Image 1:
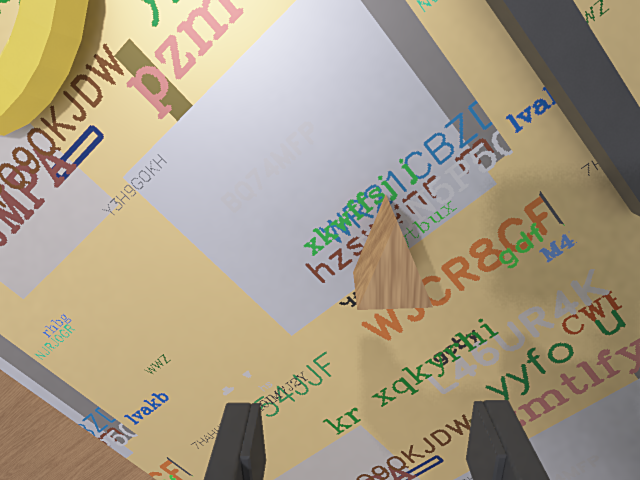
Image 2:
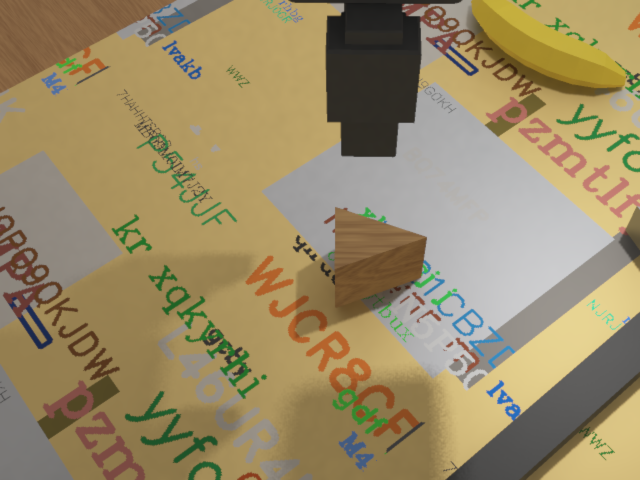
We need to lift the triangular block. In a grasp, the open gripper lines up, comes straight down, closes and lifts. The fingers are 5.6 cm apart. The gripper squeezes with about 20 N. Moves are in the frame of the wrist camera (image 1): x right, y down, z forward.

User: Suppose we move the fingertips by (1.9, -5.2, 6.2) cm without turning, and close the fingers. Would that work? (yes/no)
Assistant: no

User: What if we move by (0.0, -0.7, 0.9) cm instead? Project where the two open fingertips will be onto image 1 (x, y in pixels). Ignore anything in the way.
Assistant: (267, 394) and (458, 392)

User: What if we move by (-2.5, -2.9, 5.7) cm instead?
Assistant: (221, 299) and (359, 297)

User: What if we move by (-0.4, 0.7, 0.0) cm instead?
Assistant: (247, 458) and (452, 457)

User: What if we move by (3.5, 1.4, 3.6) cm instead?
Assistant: (374, 426) and (533, 424)

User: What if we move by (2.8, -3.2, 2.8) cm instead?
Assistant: (355, 300) and (521, 298)

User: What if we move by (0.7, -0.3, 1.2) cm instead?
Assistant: (292, 403) and (479, 402)

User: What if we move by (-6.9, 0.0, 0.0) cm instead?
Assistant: (11, 431) and (213, 430)
